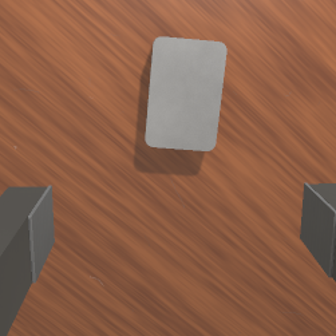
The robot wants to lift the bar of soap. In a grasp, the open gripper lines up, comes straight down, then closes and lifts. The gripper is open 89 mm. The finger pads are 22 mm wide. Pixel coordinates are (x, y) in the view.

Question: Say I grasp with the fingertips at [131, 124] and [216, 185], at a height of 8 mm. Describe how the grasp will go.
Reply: It slips out as the fingers close.
